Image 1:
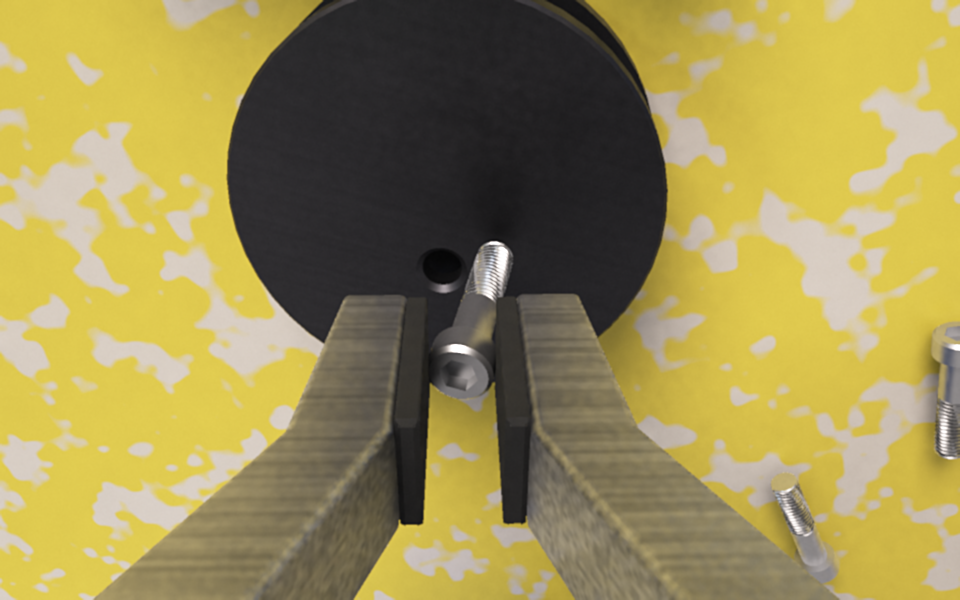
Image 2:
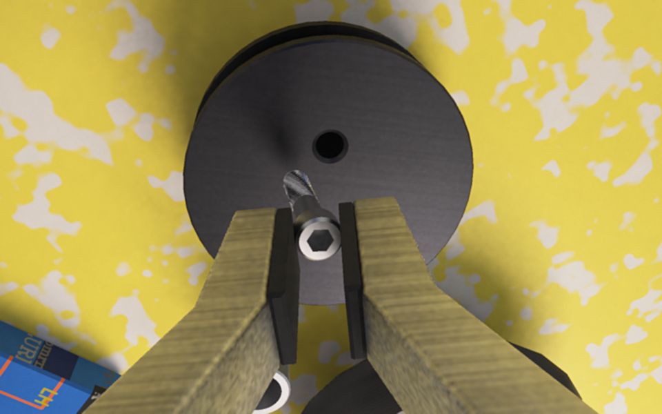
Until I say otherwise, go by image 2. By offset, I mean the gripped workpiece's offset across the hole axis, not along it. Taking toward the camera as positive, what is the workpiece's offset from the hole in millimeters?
-3 mm

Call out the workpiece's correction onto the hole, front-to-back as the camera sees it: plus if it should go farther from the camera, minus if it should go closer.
-3 mm

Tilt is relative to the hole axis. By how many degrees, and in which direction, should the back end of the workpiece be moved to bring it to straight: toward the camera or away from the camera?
1.9°, away from the camera

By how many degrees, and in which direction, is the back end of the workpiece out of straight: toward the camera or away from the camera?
1.9°, toward the camera

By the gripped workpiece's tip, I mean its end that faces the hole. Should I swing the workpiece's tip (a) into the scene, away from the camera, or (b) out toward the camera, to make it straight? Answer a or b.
b

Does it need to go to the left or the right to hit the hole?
right

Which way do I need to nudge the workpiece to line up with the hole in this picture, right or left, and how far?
Right, 7 mm

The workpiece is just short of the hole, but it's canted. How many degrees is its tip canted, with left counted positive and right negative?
+6.2°

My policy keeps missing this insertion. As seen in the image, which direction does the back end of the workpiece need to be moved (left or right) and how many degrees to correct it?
Left, 6.2 degrees
